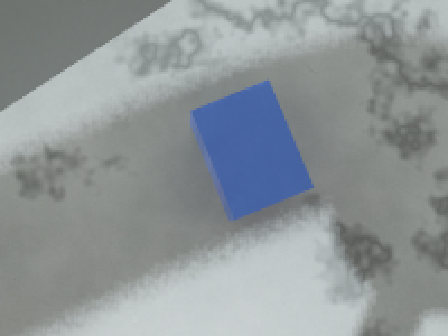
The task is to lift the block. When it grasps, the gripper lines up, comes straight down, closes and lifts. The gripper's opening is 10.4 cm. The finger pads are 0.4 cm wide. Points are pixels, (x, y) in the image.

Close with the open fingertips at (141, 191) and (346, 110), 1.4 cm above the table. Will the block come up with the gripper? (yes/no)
yes
